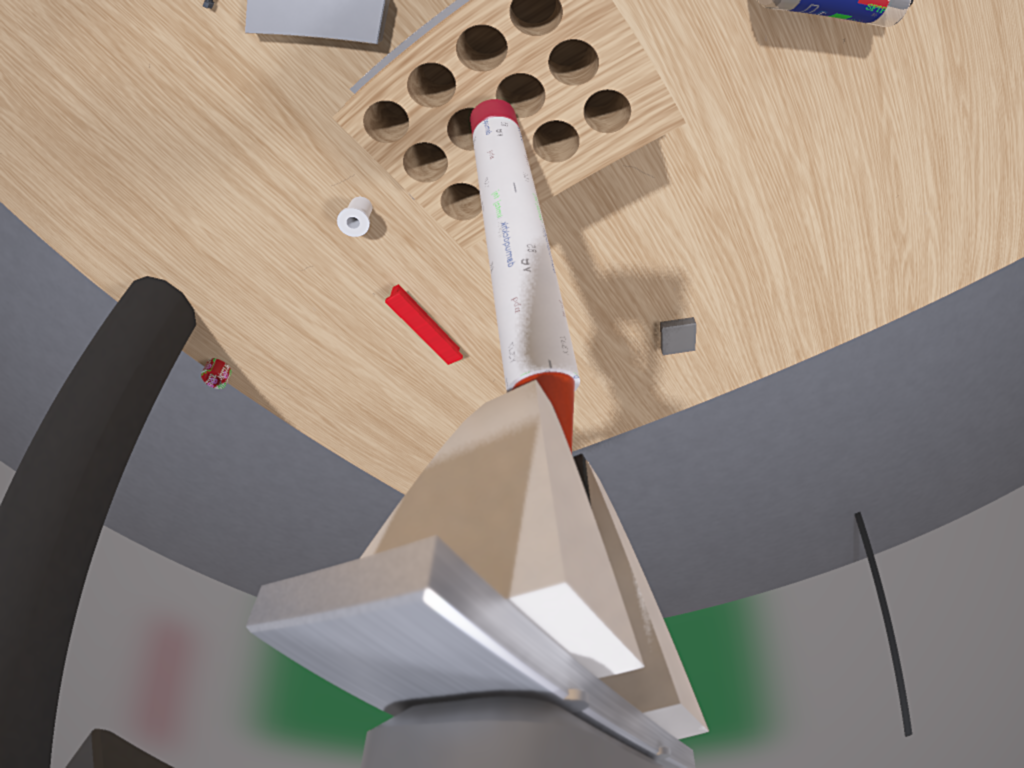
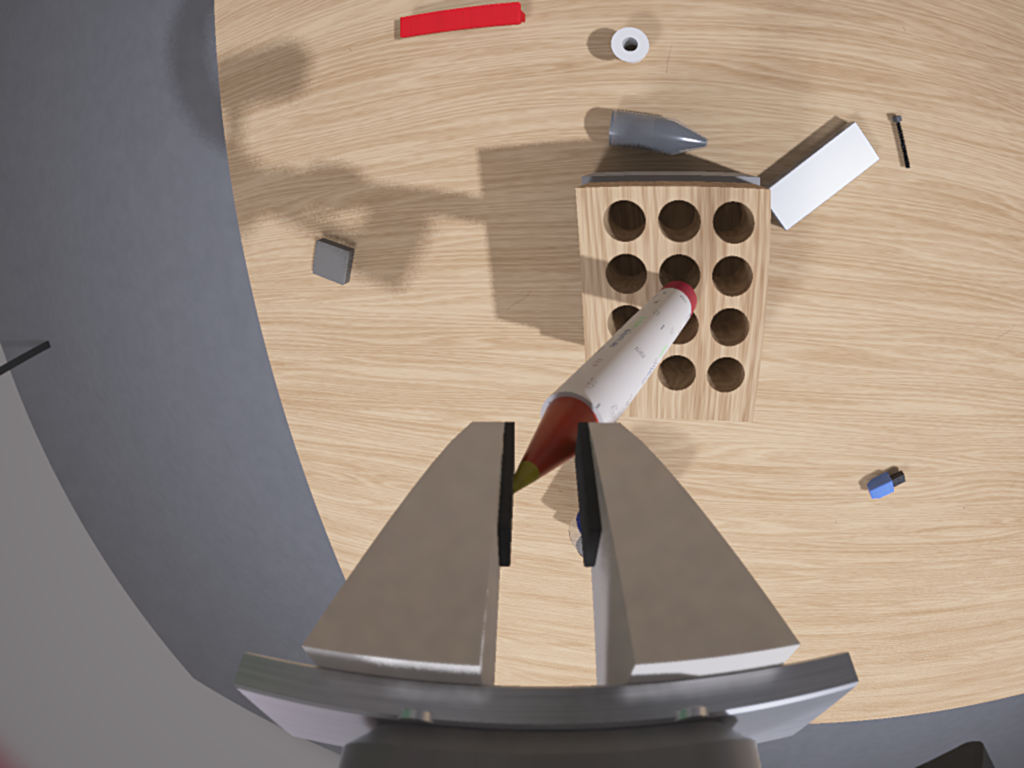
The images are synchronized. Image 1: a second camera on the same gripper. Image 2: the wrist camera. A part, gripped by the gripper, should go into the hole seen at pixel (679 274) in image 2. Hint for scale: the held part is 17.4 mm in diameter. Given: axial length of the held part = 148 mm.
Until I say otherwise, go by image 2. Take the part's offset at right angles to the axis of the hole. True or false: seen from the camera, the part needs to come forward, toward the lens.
True
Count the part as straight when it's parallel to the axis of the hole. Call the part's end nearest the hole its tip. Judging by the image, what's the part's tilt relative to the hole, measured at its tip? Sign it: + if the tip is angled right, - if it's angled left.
14°
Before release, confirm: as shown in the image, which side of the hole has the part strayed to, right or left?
Left
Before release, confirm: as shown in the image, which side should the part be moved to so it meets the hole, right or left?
Right
